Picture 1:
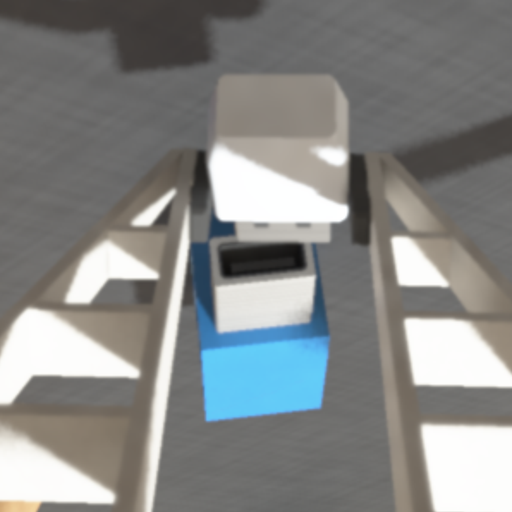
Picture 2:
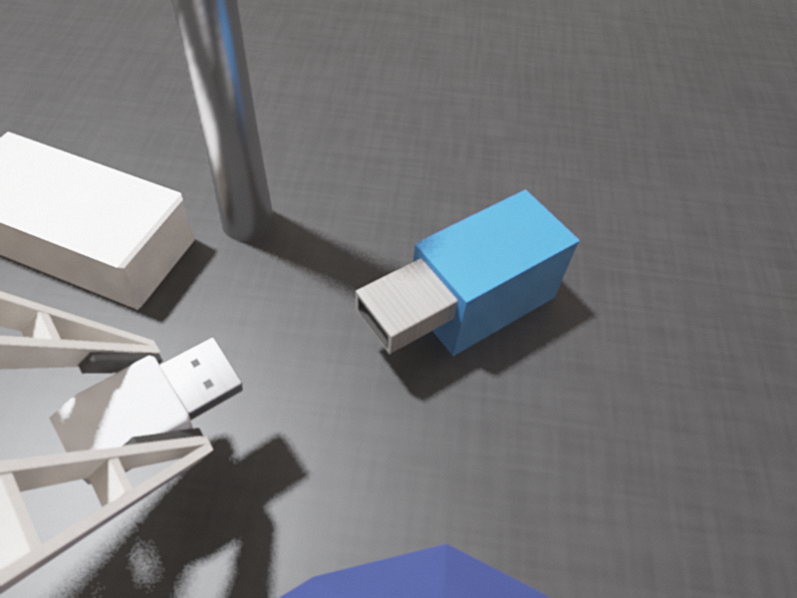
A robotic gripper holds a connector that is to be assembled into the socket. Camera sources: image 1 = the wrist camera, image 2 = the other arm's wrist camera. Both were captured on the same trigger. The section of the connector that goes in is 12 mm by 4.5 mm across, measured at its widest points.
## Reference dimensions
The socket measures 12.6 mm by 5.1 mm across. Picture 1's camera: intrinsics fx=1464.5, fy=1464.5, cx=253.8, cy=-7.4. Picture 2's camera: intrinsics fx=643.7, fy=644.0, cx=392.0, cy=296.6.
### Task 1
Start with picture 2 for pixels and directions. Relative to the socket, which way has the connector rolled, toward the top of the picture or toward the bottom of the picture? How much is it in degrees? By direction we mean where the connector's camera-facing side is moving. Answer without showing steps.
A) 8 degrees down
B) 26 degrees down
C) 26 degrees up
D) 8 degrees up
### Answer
A

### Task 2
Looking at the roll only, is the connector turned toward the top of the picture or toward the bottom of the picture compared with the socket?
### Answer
down

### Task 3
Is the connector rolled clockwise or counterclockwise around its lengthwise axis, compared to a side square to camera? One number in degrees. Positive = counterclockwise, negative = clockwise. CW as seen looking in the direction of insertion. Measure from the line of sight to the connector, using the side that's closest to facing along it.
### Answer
22

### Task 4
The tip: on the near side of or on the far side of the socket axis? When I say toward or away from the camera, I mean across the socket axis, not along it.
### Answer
near side

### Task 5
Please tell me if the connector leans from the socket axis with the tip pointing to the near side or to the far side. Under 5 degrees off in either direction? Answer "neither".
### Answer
neither

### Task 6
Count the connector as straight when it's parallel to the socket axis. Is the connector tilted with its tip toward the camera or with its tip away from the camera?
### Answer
It's tilted 2° with its tip away from the camera.

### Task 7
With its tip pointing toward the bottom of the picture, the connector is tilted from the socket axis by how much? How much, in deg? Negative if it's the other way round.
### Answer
-2

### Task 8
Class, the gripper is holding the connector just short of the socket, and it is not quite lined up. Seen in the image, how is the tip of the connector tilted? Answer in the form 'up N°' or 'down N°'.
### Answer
up 2°

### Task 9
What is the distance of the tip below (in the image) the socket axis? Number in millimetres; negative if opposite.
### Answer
-6
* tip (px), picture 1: (283, 226)
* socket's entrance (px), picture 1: (262, 257)
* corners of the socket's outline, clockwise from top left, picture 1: (219, 246), (300, 237), (305, 268), (223, 277)
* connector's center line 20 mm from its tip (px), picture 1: (279, 157)
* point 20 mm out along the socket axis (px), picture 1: (263, 199)
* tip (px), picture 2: (228, 363)
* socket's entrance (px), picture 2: (372, 322)
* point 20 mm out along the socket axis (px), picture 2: (298, 361)
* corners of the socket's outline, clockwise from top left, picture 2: (358, 297), (387, 335), (386, 347), (358, 309)
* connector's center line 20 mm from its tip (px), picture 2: (135, 414)
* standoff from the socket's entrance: 35 mm
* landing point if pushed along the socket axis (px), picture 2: (371, 291)
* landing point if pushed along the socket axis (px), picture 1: (278, 325)
